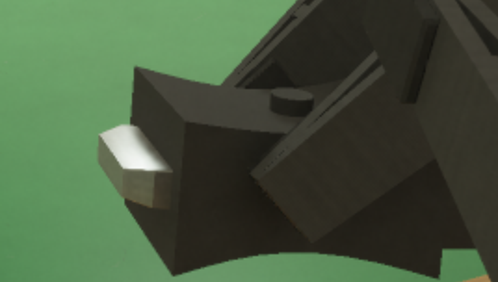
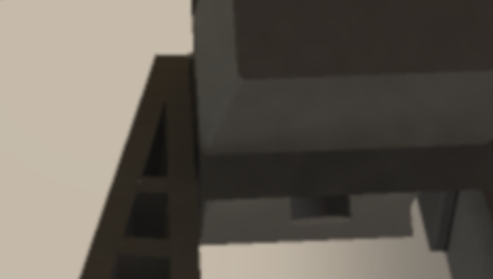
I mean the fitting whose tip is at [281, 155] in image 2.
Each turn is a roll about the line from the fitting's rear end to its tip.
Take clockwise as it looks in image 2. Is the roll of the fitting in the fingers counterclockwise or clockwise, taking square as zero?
Counterclockwise

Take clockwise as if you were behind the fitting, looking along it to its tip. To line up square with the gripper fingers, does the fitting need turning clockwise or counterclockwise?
Clockwise
